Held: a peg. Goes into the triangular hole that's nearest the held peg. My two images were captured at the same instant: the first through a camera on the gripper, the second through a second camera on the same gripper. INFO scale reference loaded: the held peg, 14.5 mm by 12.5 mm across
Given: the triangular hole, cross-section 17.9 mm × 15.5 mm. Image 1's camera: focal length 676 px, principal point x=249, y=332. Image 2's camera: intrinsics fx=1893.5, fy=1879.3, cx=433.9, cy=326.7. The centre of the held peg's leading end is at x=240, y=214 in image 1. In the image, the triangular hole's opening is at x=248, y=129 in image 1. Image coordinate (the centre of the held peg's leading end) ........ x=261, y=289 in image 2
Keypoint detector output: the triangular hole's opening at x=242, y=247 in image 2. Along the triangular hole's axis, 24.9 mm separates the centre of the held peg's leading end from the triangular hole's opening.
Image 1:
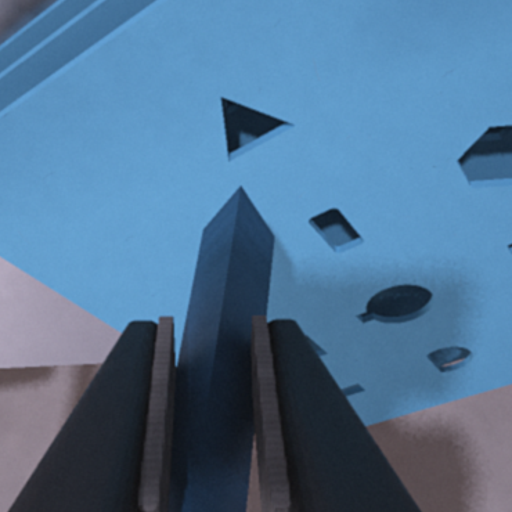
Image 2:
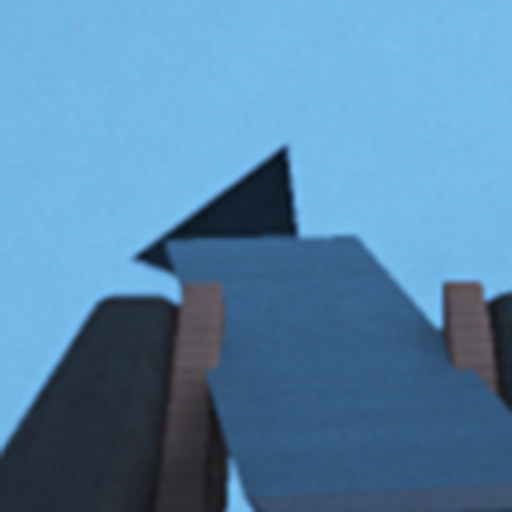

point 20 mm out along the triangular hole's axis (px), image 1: x=251, y=196
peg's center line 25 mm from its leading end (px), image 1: x=224, y=315
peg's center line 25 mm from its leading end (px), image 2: x=301, y=367
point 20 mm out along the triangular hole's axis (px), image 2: x=231, y=280
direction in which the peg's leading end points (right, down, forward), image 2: [-0.19, -0.22, 0.96]
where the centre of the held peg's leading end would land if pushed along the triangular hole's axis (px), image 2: x=270, y=247
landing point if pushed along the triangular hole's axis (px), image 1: x=237, y=128

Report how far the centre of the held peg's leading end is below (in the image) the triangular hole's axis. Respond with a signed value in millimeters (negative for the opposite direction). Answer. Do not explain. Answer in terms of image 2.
0.0

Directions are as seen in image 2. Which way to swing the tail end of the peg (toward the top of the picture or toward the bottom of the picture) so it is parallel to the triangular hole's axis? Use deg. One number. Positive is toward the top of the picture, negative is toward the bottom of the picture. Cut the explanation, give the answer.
+3.1

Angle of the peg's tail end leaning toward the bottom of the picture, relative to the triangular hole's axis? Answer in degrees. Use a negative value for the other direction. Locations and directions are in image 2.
+3.1

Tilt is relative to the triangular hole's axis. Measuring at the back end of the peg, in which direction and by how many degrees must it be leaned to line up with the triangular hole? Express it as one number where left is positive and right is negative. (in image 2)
+7.6°

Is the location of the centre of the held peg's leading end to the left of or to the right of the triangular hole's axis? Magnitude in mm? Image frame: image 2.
right, 2.5 mm

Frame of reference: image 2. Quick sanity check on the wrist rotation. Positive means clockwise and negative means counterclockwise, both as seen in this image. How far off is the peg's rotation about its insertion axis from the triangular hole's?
36.1°
